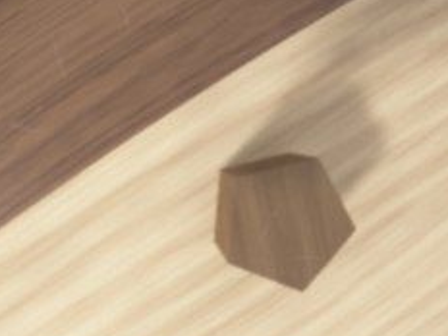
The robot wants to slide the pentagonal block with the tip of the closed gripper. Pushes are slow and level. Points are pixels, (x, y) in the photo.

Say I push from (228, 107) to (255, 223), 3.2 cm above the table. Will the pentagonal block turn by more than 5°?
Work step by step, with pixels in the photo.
In the photo, it goes mostly down.
The center of mass is at (276, 216). Projected to the push's height, it's at (286, 222).
The push's line passes left of the center of mass.
Pushing down, left of the center of mass, turns it counterclockwise.
Answer: Yes
